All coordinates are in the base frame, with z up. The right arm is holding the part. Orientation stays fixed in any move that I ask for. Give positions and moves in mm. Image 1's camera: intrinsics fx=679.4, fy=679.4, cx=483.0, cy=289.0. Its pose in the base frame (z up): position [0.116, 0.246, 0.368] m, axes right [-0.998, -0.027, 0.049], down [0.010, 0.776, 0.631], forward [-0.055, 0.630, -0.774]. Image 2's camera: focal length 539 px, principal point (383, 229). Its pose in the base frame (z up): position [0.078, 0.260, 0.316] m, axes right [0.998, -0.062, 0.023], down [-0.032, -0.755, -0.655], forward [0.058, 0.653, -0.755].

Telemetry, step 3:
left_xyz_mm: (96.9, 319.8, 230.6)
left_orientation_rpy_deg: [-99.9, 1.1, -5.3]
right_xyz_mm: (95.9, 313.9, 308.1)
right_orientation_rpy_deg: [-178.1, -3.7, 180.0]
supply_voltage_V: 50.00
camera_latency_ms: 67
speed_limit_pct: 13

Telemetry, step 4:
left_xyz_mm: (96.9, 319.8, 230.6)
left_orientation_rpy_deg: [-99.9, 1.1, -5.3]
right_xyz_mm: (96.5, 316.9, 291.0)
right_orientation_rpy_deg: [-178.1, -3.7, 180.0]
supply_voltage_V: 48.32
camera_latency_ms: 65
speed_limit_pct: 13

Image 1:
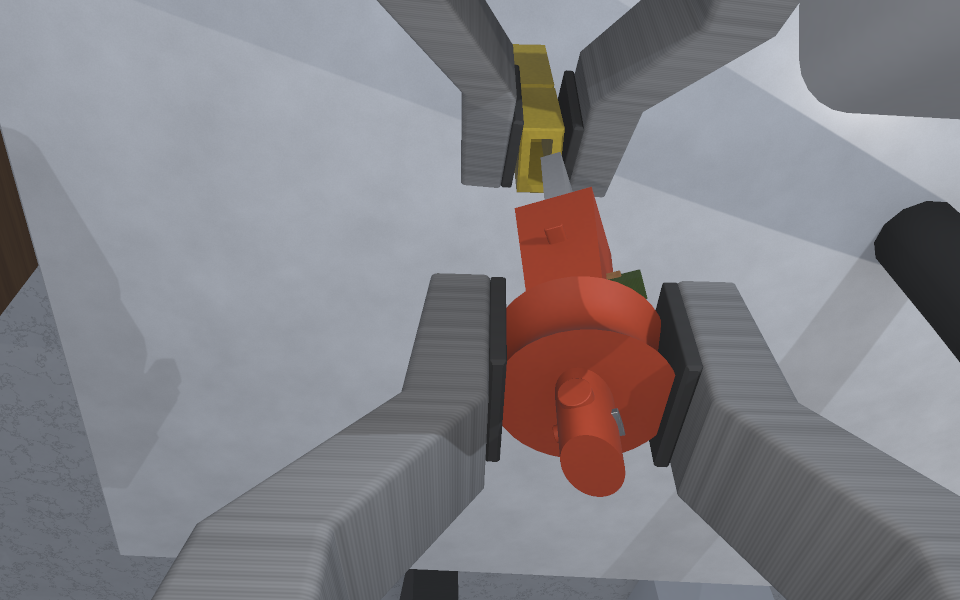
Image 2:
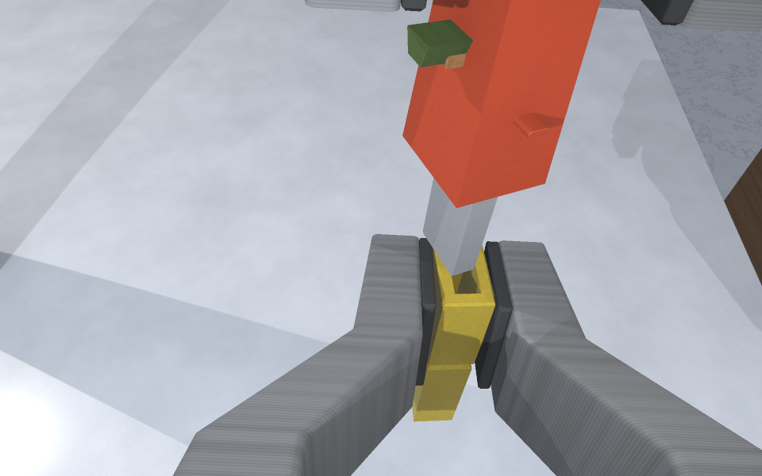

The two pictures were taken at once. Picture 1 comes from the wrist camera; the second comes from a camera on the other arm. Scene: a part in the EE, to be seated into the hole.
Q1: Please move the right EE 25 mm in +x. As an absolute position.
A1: (121.5, 316.9, 291.0)
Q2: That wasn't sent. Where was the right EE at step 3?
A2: (95.9, 313.9, 308.1)
